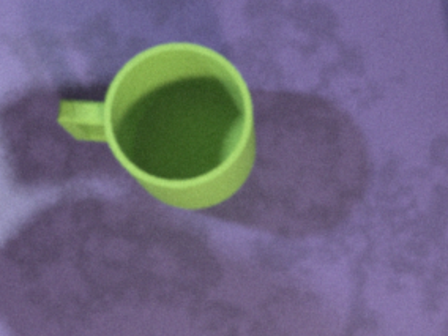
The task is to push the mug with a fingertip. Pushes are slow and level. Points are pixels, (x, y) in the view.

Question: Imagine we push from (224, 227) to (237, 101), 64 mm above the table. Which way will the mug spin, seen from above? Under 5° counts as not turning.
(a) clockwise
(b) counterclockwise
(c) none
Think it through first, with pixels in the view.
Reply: In the view, it goes mostly up.
The center of mass is at (176, 132). Projected to the push's height, it's at (170, 120).
The push's line passes right of the center of mass.
Pushing up, right of the center of mass, turns it counterclockwise.
Answer: b
